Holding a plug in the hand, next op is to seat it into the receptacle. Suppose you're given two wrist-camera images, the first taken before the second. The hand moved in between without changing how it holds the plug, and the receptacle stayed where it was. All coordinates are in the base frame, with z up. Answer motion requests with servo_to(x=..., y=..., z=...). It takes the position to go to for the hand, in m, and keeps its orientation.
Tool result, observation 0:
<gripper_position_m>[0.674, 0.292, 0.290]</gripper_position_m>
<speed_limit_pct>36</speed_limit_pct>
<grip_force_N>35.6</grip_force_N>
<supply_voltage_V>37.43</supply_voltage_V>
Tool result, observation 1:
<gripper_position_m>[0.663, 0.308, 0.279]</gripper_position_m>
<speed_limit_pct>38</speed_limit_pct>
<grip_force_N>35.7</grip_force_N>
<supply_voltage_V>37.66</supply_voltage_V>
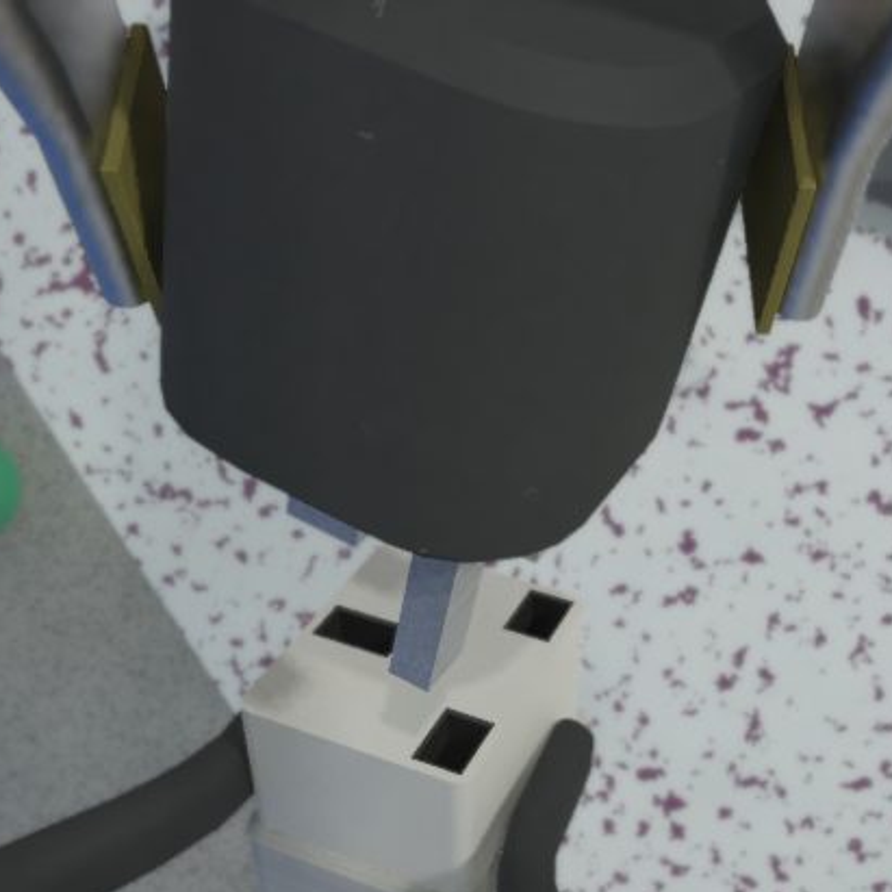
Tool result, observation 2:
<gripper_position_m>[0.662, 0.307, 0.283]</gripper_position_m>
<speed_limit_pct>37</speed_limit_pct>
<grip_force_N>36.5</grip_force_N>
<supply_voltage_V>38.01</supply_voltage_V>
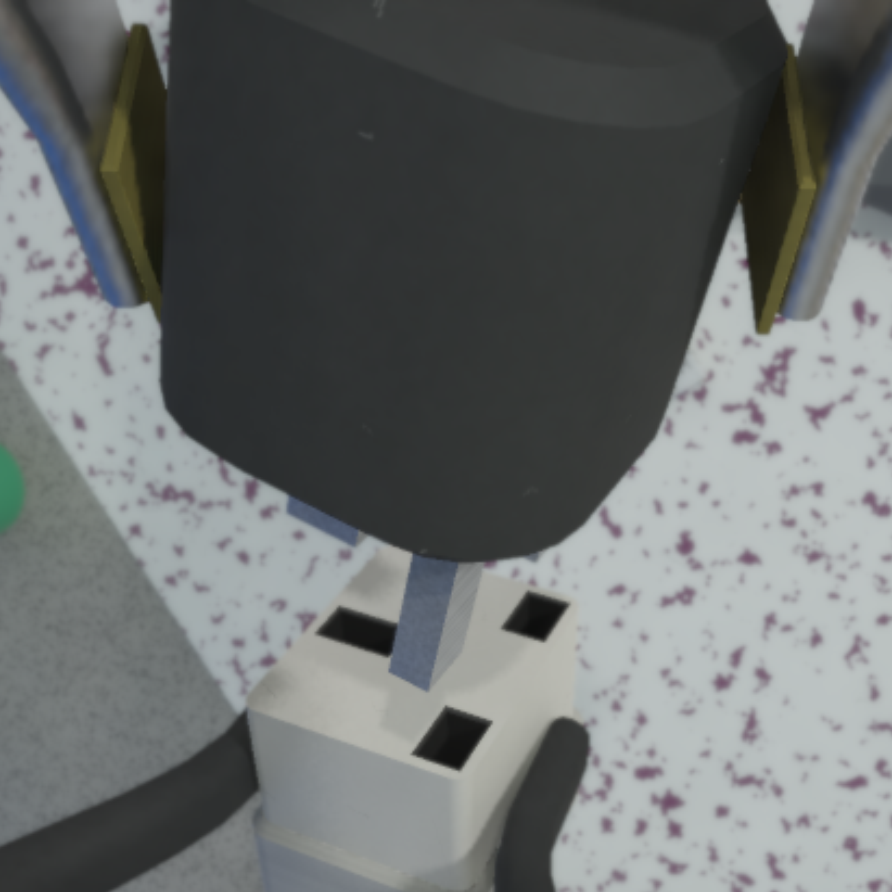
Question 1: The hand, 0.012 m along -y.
servo_to(x=0.662, y=0.295, z=0.283)
